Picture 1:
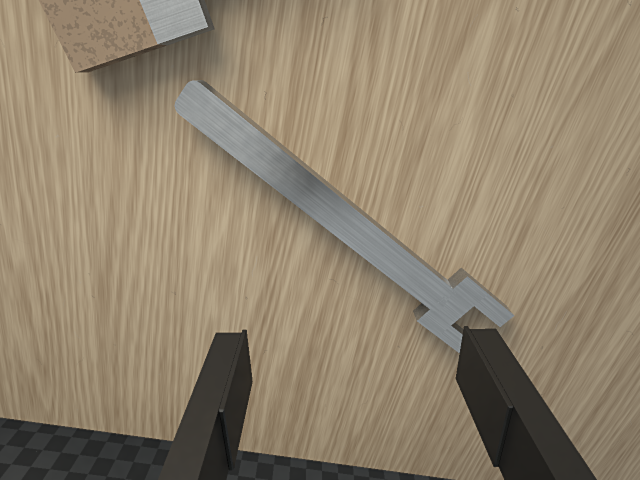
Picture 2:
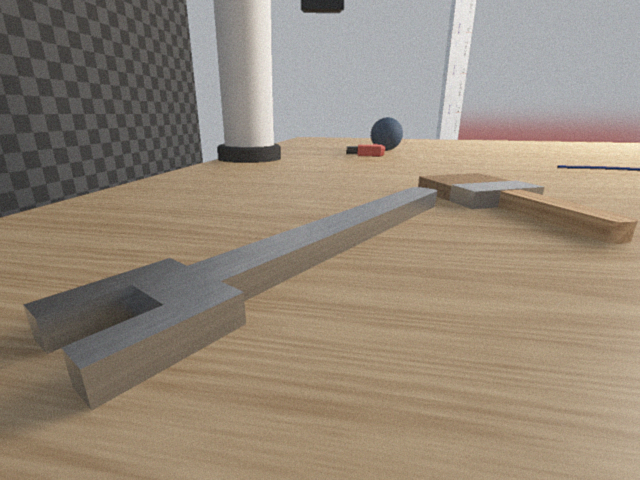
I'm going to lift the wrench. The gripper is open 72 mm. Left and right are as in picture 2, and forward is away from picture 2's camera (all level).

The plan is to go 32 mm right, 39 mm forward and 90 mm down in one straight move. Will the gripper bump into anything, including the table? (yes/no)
no
